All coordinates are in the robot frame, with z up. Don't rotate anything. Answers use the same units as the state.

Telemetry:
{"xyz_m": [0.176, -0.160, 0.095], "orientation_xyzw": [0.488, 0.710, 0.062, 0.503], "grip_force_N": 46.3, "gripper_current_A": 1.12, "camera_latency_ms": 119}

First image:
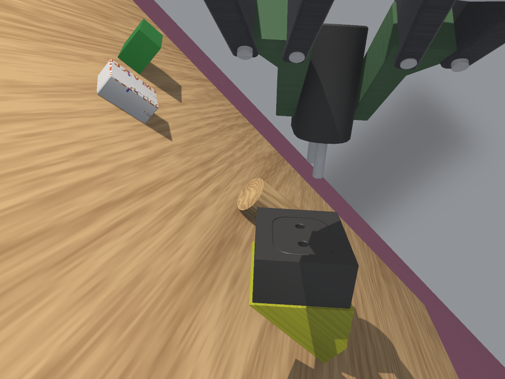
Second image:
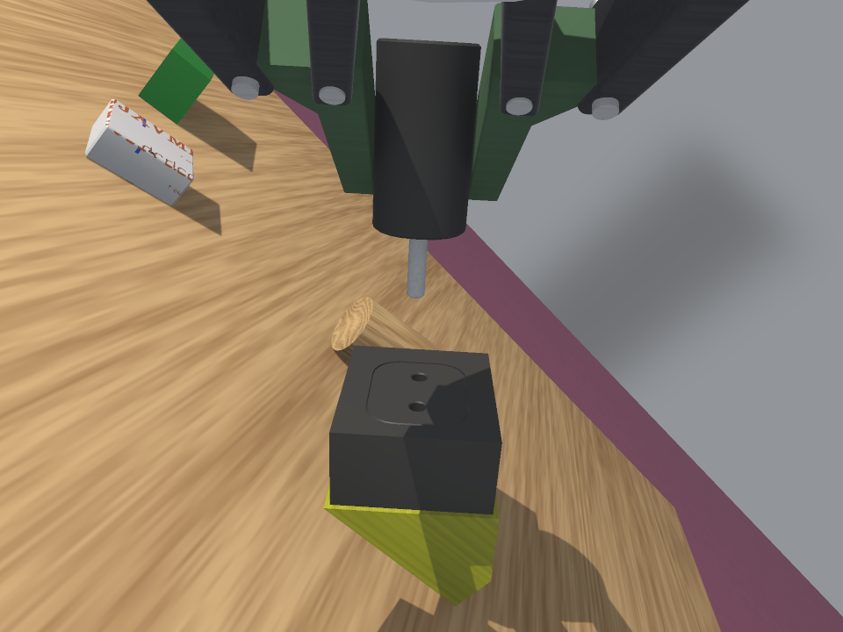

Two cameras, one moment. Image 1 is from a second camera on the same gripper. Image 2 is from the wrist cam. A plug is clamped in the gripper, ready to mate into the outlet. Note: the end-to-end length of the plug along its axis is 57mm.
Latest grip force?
46.3 N

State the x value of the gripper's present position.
0.176 m
